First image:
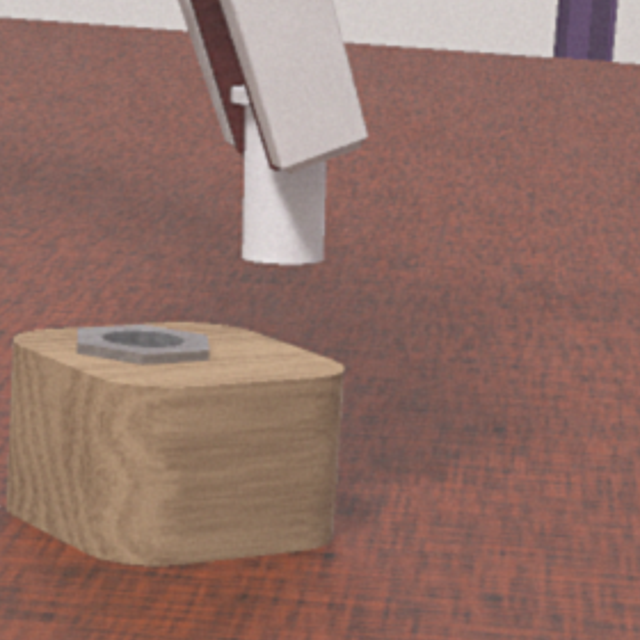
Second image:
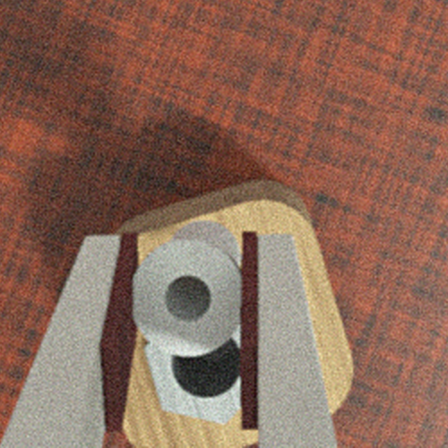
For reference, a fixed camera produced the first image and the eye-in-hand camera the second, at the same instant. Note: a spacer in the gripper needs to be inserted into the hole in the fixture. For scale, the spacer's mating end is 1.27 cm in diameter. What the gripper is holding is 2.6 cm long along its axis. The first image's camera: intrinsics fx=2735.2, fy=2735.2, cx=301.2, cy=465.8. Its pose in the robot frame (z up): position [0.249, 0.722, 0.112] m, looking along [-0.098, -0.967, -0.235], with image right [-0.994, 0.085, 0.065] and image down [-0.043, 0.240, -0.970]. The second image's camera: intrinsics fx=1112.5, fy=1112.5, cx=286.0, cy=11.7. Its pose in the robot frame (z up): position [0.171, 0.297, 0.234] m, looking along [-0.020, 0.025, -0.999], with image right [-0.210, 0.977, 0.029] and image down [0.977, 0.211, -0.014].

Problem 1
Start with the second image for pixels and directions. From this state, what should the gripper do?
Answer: Swing the spacer's rear end 3° to the right, pivoting on its tip. Shift the spacer 22 mm toward the bottom of the picture. Then guide it straight in.
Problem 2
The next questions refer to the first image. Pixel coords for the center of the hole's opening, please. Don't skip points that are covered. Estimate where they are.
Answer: [143, 338]
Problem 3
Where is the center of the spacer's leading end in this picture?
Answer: [282, 258]
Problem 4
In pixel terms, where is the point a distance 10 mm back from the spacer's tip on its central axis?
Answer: [284, 194]
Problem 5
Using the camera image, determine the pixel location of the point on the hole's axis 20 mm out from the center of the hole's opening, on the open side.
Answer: [149, 211]
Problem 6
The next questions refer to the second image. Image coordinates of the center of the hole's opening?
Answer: [206, 362]
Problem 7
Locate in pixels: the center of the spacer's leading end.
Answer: [203, 257]
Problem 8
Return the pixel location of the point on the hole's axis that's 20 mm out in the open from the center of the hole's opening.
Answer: [201, 399]
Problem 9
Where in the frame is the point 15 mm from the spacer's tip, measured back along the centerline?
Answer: [195, 278]
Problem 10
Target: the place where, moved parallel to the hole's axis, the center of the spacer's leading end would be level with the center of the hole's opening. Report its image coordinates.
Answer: [206, 242]
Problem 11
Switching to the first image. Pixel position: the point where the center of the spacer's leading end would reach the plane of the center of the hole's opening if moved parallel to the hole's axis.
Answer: [277, 339]
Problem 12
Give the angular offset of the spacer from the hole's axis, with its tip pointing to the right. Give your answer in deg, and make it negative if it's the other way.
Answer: 2
